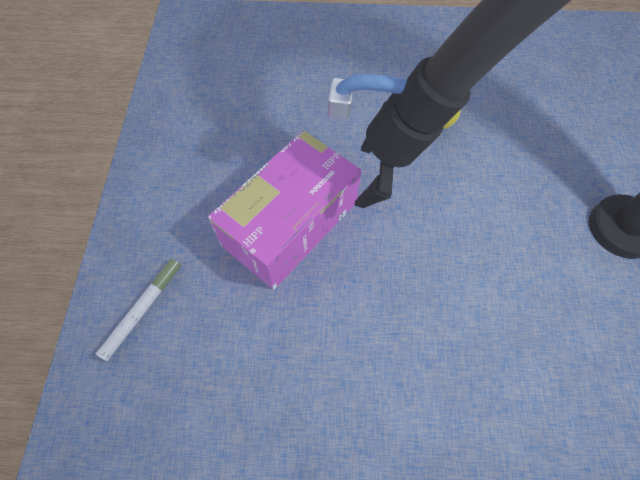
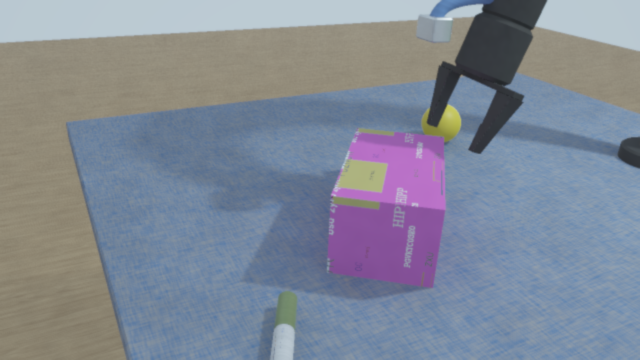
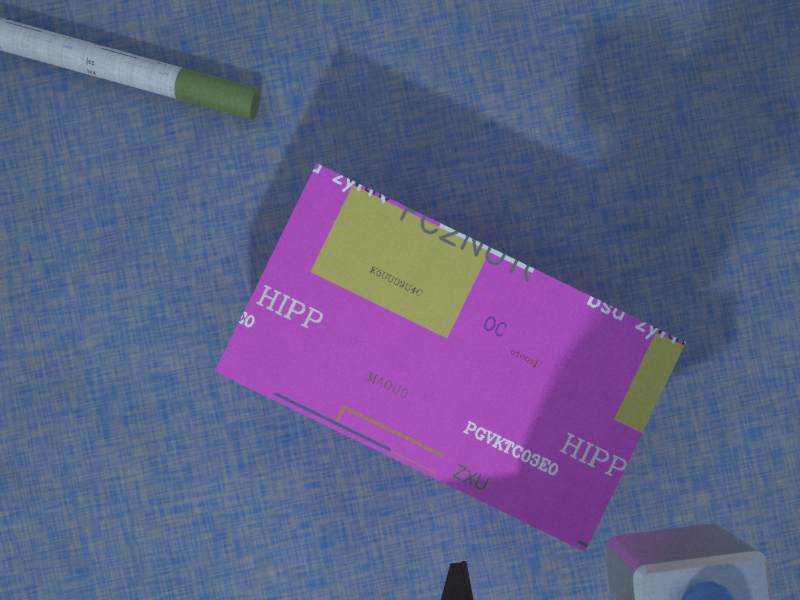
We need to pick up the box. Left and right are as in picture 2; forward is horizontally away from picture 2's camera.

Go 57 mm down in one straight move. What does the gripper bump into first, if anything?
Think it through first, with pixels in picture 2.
Path of the gripper's tip: [451, 138] to [444, 184]
Height above the table: 83 mm to 26 mm
Nothing is in the way.
Answer: Nothing
